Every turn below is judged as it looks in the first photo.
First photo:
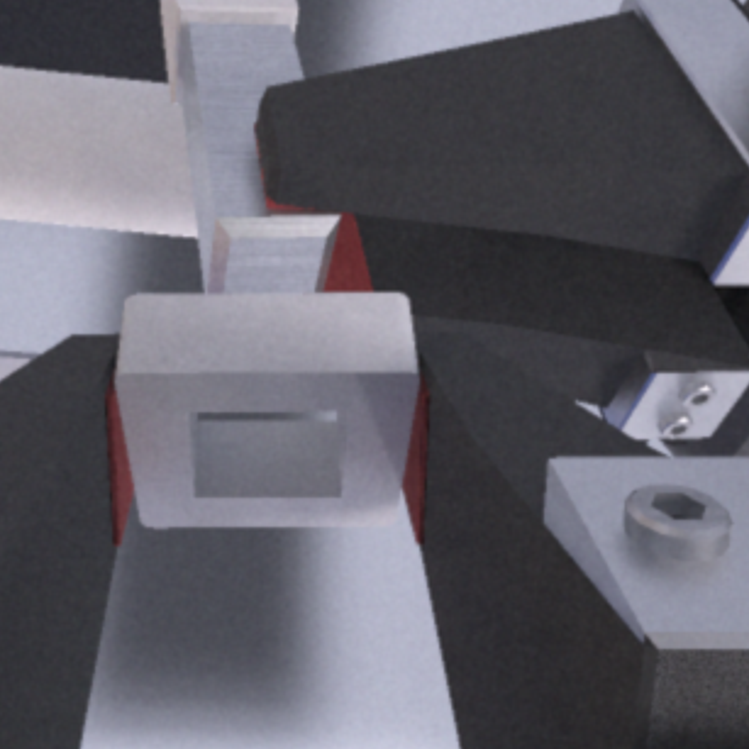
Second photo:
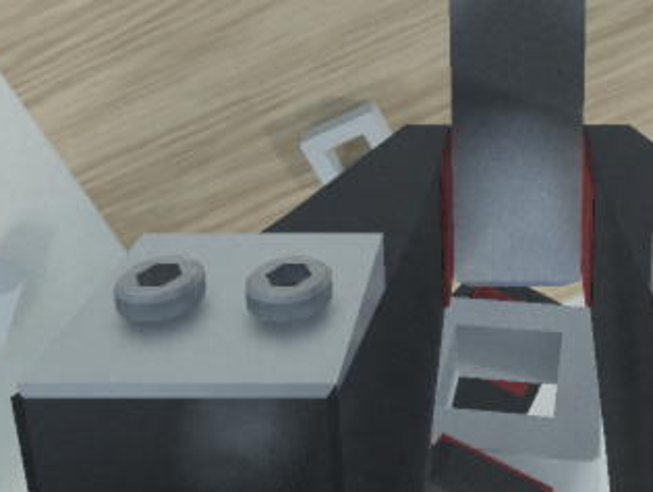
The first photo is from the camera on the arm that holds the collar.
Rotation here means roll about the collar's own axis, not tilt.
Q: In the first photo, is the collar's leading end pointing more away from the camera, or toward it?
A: Away

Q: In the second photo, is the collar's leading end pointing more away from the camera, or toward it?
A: Toward

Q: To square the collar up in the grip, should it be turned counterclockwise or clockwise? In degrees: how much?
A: 0 degrees
